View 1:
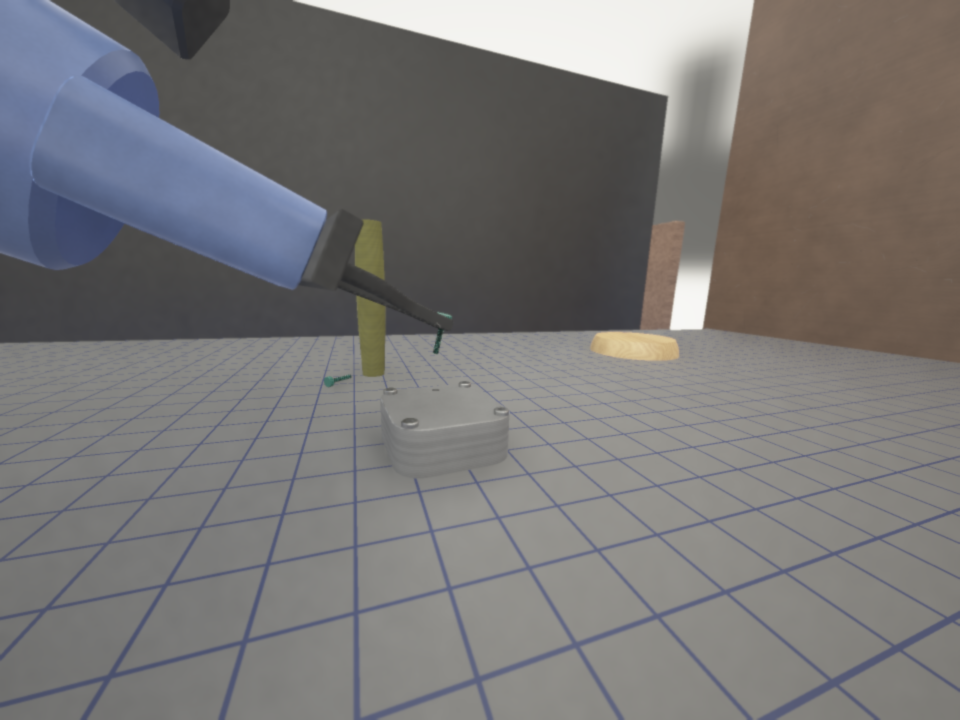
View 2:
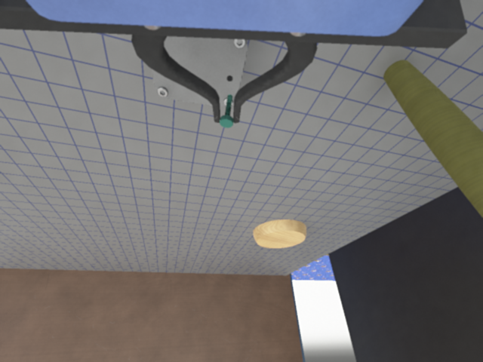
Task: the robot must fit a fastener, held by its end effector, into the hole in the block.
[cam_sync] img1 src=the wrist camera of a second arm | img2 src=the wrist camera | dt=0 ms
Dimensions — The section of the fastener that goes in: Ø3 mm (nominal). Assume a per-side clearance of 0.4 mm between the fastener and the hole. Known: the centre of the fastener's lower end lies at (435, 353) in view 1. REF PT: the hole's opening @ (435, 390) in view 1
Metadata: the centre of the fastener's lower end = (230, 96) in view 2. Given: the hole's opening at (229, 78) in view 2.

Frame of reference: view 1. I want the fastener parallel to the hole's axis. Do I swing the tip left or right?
Right
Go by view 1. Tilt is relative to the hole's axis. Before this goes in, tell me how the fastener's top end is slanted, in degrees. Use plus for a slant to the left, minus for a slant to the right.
-12.6°
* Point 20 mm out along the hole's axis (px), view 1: (435, 349)
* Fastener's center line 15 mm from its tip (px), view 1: (442, 323)
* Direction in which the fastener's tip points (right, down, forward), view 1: [-0.24, 0.95, 0.19]
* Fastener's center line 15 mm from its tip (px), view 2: (227, 117)
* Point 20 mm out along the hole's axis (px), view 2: (230, 98)
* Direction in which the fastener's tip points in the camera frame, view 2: [0.08, -0.91, 0.41]
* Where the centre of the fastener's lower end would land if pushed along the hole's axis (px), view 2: (229, 78)
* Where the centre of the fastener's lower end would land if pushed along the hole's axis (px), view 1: (435, 390)
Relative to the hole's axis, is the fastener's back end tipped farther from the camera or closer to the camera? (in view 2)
Farther
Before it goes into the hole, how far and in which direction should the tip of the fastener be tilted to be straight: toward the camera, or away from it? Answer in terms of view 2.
10.8° away from the camera
